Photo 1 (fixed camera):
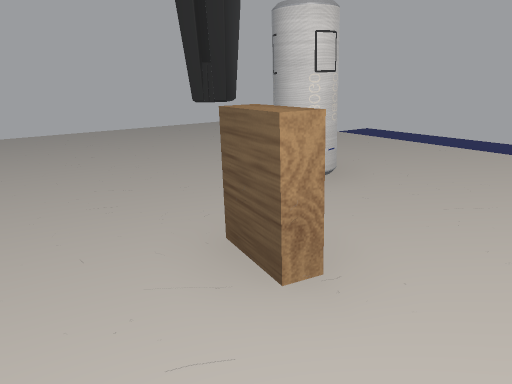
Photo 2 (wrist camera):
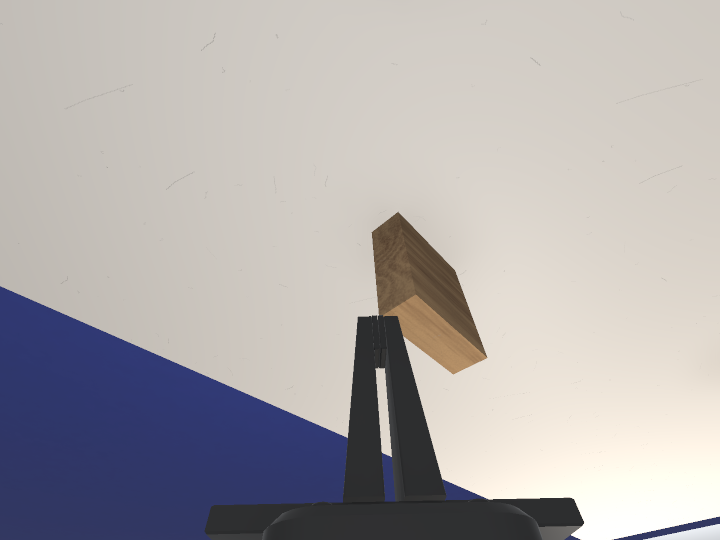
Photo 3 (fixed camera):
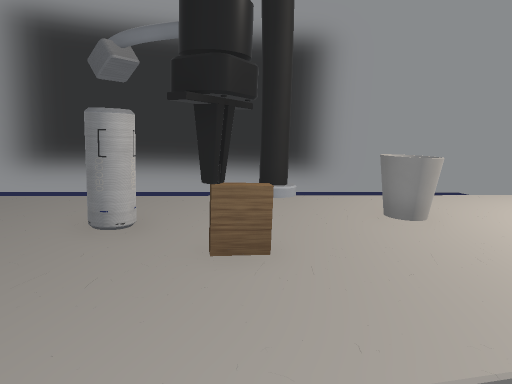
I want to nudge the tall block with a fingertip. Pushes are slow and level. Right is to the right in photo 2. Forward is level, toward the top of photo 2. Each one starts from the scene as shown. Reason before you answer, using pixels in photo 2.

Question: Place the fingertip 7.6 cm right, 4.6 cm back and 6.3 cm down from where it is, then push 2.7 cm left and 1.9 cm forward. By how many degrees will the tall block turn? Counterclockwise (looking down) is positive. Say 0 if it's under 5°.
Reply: Center of mass: (424, 289)
Path: (486, 297) to (449, 276)
The line of the push goes through the center of mass.
That leaves almost no lever to turn it.
Answer: 0

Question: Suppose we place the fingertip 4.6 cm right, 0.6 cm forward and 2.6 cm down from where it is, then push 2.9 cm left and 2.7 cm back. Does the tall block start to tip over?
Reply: Center of mass: (424, 289)
Path: (471, 273) to (404, 314)
The push is 4.2 cm up, and the edge of the base is 1.0 cm past the center of mass.
Tipping takes table friction over about 0.2, and most tables have more.
Answer: Yes.
